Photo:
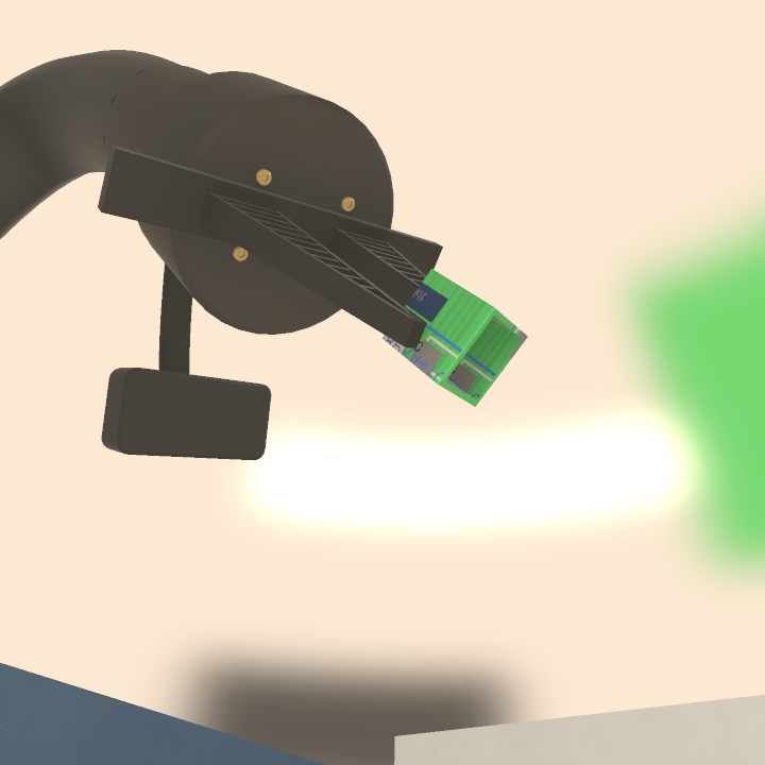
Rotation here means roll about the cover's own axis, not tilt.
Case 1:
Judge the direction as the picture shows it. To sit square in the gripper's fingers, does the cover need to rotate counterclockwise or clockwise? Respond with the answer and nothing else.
Counterclockwise
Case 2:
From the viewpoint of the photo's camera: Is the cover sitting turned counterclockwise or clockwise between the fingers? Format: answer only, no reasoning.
Clockwise
